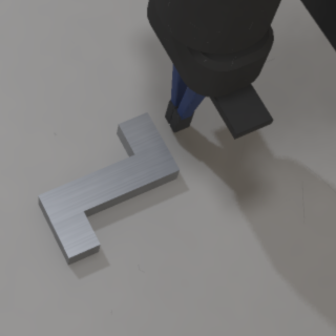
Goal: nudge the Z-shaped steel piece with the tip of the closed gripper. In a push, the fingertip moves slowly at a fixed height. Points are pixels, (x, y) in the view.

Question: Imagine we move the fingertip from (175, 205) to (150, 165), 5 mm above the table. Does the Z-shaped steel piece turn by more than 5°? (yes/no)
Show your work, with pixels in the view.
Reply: In the view, it goes mostly up.
The center of mass is at (108, 186).
The push's line passes right of the center of mass.
Pushing up, right of the center of mass, turns it counterclockwise.
Answer: yes
